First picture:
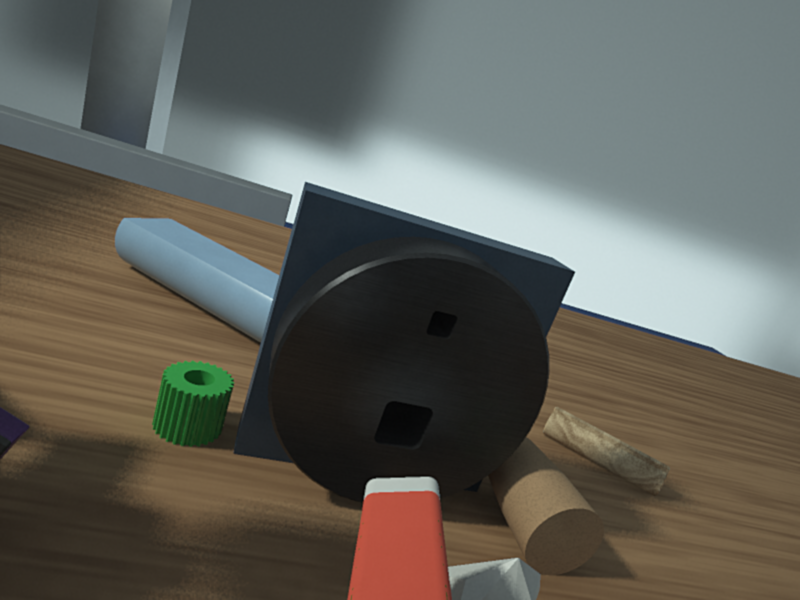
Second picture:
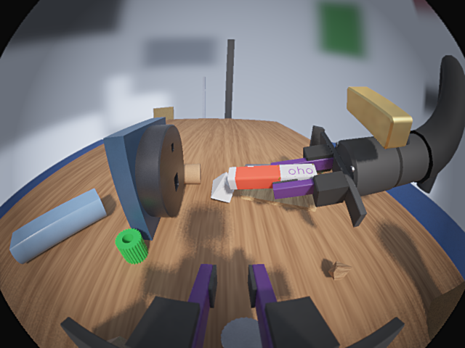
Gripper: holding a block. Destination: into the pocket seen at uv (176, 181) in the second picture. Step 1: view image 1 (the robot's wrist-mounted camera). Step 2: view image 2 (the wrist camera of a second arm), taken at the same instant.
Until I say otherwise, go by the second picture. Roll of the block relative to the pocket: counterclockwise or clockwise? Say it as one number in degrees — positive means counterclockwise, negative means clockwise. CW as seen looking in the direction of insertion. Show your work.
Across its leading end, its midline runs from (229, 185) to (231, 172)
Matched to the pocket, that would run from (228, 182) to (231, 174)
So it's rolled about 20° counterclockwise
Answer: 20
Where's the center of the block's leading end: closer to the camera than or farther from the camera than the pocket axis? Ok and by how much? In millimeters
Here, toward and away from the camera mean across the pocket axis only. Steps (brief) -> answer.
The second picture: leading end at (230, 178), pocket at (176, 181)
The first picture: leading end at (403, 511), pocket at (403, 425)
Let g be the gap along the axis, d the offset away from the second picture's camera, and s the offset downward in the second picture
s ≈ -3.1 mm
In the second picture it looks 49.1 mm out along the axis: 0.97 g + 0.25 d = 49.1
In the first picture it looks 17.7 mm out along the axis: 0.59 g + 0.72 d + 0.37 s = 17.7
Solving: g = 55.6 mm, d = -19.4 mm
Answer: closer, 19.4 mm
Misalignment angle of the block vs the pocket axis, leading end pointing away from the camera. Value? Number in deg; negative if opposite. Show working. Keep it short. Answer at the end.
If it were straight, the block would be seen about 95° from end-on
It's seen about 77° from end-on
Its tail end leans 95 - 77 = 18° closer to the camera, so its leading end points farther from the camera
Answer: 18
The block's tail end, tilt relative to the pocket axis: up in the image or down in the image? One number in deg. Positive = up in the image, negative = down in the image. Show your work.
Leading end at (230, 178)
50 mm back along its center line: (284, 176)
If it were straight, that would be at (280, 177)
The difference has a component of 1.3 px up in the image
At about 1.06 px/mm, that's 1.3 / 1.06 = 1.2 mm
Its tail end leans asin(1.2 / 50) = 1° that way, so its leading end points down in the image
Answer: 1
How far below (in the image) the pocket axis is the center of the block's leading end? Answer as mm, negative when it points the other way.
-3.1
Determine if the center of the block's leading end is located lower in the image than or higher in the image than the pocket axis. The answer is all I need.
higher
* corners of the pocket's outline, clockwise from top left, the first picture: (387, 399), (435, 408), (418, 450), (372, 442)
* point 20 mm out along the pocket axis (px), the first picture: (415, 463)
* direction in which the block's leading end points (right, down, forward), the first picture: [0.01, -0.12, 0.99]
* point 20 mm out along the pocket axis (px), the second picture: (194, 181)
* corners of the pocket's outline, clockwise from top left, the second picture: (177, 171), (179, 184), (175, 193), (173, 178)
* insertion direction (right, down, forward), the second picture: [-1.00, 0.01, -0.10]
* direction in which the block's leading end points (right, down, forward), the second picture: [-0.98, 0.04, 0.21]
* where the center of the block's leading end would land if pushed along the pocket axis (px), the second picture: (171, 178)
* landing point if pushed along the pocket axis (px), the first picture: (371, 386)
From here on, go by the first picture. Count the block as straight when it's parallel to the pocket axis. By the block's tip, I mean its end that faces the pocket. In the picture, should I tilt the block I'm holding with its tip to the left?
Yes
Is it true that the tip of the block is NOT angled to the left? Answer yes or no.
yes
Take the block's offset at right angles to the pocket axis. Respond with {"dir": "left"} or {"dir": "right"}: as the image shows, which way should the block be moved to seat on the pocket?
{"dir": "right"}
